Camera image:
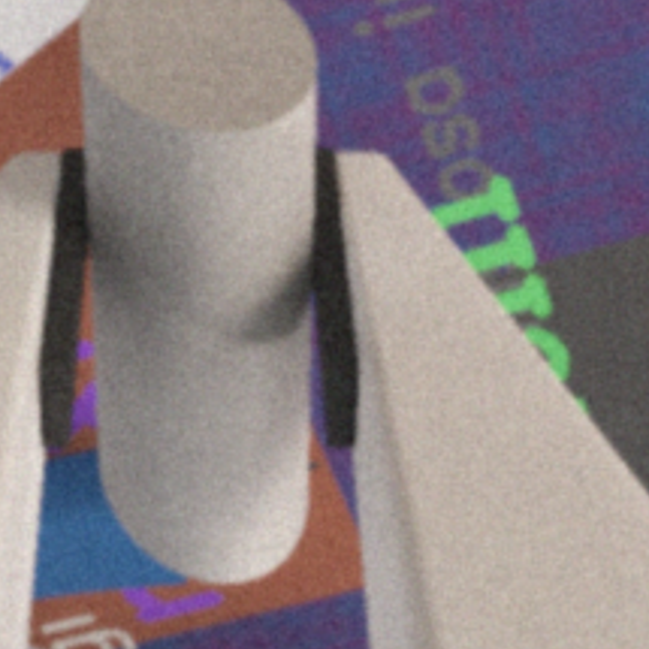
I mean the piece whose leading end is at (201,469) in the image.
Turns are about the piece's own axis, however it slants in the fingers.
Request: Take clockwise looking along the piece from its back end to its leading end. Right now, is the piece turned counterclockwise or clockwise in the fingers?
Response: counterclockwise
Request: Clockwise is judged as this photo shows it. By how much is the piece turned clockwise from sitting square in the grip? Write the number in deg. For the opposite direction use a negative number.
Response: -13
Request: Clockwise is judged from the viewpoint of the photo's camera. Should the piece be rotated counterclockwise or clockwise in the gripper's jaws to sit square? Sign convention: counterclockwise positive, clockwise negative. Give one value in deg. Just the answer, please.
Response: -13
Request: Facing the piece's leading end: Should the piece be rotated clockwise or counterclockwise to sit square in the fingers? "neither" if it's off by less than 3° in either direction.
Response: counterclockwise
